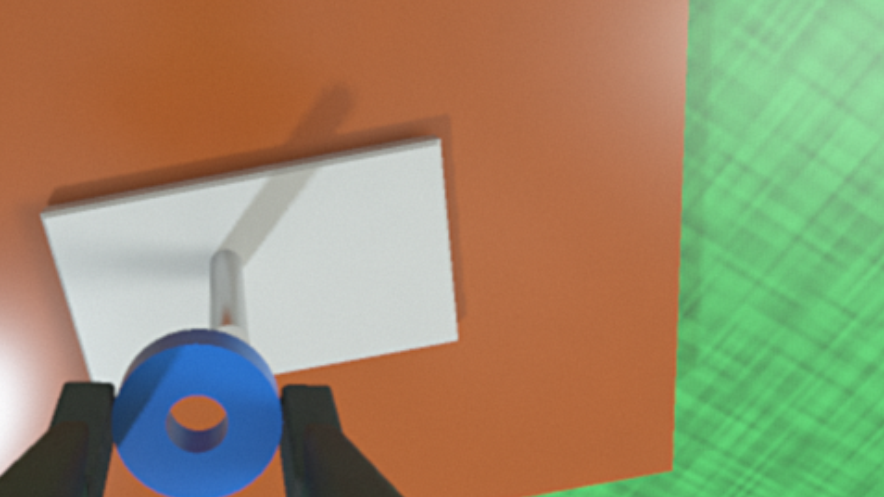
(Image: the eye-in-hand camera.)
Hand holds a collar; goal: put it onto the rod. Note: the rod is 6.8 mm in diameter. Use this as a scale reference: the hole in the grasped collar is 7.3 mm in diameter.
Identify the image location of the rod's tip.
(229, 343)

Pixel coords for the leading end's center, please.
(199, 403)

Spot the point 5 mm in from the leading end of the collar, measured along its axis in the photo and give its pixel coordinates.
(197, 423)

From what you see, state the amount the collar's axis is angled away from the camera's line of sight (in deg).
27°

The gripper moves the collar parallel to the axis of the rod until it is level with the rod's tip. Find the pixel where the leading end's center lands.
(202, 304)

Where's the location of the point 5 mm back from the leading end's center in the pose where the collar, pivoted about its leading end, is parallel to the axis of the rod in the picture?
(198, 429)

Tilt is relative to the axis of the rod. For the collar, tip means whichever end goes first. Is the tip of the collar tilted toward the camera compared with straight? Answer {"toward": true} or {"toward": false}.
{"toward": false}

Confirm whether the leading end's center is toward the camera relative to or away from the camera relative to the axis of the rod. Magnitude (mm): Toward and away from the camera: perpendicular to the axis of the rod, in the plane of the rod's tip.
Toward, 7 mm

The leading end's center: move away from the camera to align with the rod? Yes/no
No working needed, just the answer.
Yes
